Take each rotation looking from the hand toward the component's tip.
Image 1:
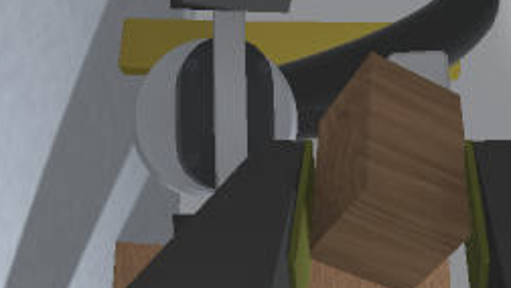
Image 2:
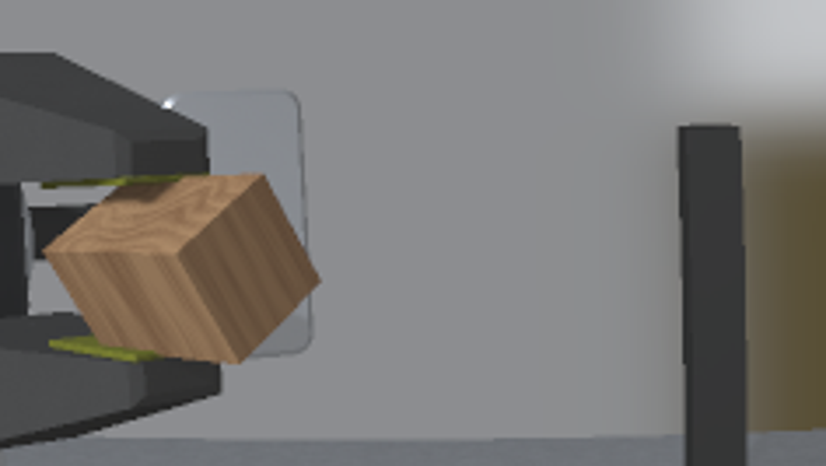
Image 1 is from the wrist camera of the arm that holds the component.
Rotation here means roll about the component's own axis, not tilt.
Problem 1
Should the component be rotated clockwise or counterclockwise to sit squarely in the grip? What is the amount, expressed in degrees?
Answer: 32° counterclockwise
